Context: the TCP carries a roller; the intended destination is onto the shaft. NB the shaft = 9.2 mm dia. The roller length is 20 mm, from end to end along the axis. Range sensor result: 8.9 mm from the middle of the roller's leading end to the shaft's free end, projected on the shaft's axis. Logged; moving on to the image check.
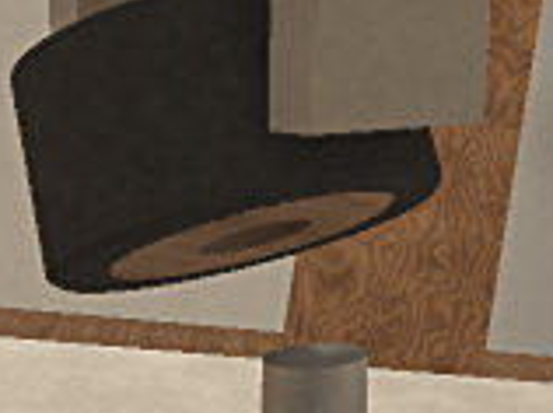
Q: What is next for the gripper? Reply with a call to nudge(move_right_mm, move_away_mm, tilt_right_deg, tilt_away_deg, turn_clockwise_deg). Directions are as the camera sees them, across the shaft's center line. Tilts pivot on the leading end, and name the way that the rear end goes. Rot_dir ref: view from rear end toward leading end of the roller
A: nudge(5.3, -10.6, 13, -19, 0)
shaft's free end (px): (315, 355)
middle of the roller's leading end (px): (255, 237)
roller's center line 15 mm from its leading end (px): (222, 89)
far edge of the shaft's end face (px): (314, 342)
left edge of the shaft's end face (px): (261, 358)
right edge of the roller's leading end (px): (443, 188)
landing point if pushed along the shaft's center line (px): (255, 331)
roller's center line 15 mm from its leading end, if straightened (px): (256, 79)
